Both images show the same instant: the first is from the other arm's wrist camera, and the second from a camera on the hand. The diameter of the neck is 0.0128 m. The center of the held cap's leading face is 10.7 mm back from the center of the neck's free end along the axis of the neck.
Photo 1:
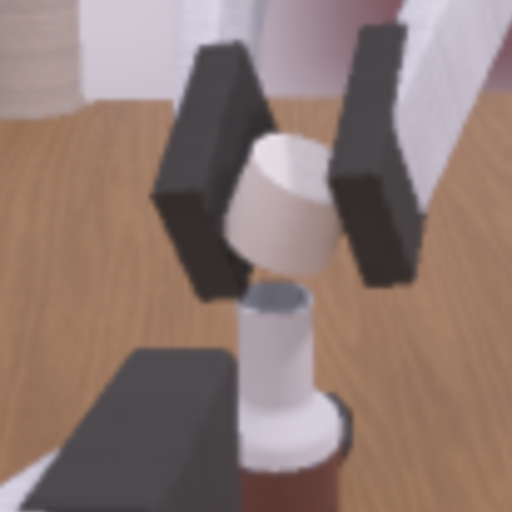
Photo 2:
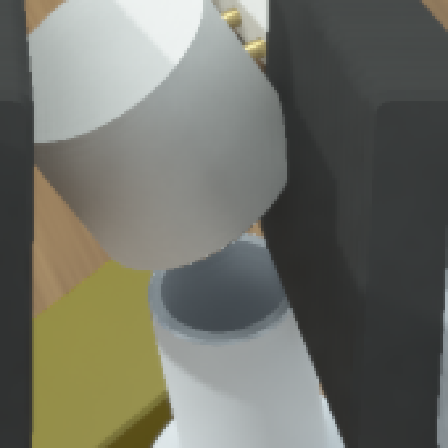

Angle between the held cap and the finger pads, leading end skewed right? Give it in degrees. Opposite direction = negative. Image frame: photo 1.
-34

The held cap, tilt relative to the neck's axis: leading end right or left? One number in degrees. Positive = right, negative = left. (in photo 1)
-20

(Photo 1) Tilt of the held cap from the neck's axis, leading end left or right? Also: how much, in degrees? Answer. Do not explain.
20° left

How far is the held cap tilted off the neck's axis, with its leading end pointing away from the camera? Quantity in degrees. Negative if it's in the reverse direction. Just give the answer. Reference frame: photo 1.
7

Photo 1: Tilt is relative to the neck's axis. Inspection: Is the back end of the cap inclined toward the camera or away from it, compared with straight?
The back end is inclined 7° toward the camera.

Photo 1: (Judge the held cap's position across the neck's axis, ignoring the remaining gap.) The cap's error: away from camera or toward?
Toward the camera.

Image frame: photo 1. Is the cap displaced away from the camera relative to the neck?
No

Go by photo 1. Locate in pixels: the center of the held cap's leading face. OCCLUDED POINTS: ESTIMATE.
[276, 242]

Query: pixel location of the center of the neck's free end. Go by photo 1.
[275, 296]

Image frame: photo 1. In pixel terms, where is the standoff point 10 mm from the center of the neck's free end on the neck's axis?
[274, 243]

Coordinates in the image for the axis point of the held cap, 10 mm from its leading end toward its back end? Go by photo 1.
[297, 193]

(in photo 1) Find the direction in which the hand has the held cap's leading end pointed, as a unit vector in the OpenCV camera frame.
[-0.39, 0.77, 0.51]

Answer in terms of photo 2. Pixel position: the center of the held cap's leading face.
[197, 180]

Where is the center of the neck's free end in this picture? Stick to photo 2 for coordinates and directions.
[223, 284]

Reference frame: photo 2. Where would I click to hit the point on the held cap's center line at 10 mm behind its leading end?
[132, 95]

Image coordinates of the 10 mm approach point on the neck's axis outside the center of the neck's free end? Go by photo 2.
[205, 193]

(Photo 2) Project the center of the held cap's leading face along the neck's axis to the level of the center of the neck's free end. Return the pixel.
[216, 277]

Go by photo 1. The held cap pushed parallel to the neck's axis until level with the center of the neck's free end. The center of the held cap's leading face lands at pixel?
[276, 299]
